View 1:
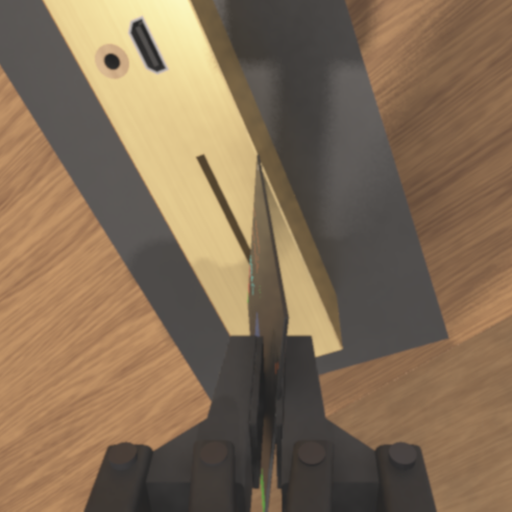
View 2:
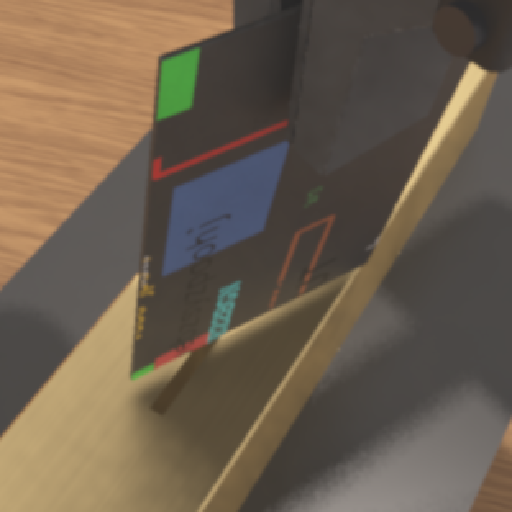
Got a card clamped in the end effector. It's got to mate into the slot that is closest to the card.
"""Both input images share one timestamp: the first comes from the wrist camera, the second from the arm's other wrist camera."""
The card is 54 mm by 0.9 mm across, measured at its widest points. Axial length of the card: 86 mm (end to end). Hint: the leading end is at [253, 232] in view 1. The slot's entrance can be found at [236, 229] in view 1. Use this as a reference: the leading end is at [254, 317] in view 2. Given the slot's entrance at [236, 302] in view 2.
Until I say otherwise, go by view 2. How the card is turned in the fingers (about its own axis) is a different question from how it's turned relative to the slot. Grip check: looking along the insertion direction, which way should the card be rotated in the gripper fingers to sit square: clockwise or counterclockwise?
Counterclockwise
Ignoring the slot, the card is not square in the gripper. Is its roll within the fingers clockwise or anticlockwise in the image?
Clockwise
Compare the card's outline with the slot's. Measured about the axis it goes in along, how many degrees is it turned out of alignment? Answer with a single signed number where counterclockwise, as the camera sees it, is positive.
-26 degrees
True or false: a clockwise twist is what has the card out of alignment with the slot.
True
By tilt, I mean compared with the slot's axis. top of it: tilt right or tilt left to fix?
left
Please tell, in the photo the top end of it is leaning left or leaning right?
right
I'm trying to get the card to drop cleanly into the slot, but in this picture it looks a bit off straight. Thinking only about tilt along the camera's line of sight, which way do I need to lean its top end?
Away from the camera
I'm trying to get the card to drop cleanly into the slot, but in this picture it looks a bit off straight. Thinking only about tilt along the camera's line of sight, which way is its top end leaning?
Toward the camera
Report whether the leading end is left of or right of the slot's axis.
right
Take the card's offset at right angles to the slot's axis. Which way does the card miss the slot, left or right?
right
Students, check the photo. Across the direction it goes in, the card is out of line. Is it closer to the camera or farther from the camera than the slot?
Closer
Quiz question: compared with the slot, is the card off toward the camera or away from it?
Toward it
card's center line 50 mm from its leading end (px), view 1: [262, 322]
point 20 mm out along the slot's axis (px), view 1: [230, 261]
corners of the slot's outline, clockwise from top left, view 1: [195, 156], [204, 153], [272, 293], [264, 295]
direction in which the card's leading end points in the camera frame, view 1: [-0.12, -0.48, 0.87]
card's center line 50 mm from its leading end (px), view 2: [305, 166]
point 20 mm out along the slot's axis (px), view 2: [241, 244]
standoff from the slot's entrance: 2.0 mm
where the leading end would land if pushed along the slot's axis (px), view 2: [253, 322]
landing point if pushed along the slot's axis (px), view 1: [253, 230]
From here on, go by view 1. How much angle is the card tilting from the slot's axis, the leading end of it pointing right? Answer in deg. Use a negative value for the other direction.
-6
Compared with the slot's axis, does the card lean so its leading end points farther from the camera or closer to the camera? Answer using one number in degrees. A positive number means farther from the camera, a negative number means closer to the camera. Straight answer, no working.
+3
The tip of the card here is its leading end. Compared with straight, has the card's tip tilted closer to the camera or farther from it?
Farther from the camera.
